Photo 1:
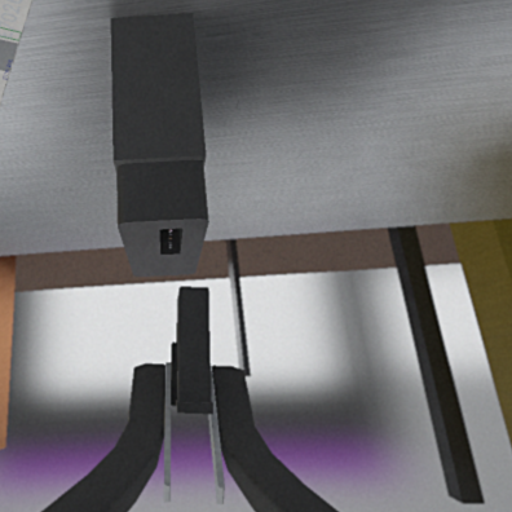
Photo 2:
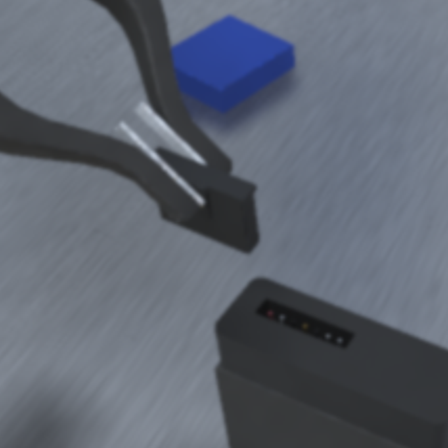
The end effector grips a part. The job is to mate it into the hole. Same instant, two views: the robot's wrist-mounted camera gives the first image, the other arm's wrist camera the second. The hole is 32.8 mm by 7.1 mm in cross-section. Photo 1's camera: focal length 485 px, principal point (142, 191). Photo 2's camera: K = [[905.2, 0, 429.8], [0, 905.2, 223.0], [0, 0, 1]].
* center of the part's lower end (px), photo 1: (190, 294)
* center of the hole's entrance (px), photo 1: (170, 242)
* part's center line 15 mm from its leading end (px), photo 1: (191, 358)
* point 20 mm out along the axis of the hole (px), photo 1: (174, 304)
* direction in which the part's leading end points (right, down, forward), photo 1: [0.03, -0.95, 0.32]
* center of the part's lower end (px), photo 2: (210, 230)
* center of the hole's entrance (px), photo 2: (304, 323)
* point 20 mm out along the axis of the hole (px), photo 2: (301, 280)
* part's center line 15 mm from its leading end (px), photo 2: (204, 196)
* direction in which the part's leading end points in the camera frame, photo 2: [-0.06, 0.67, 0.74]
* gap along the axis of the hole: 22.6 mm
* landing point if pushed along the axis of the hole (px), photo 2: (218, 279)
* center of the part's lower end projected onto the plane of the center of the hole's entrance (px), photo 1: (184, 208)
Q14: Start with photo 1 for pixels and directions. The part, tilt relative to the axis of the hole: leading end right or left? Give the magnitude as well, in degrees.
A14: 4.0° right
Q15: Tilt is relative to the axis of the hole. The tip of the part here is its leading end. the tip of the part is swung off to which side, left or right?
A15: right
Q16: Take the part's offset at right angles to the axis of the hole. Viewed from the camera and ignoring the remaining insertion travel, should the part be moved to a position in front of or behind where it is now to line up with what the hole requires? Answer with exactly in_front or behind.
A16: behind
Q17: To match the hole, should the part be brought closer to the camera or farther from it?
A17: Farther
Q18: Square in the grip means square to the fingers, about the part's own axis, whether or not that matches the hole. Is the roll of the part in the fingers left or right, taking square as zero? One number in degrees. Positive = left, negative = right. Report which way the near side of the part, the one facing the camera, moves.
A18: 0.0
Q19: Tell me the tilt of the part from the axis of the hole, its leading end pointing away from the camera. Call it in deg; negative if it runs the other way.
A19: -2.2
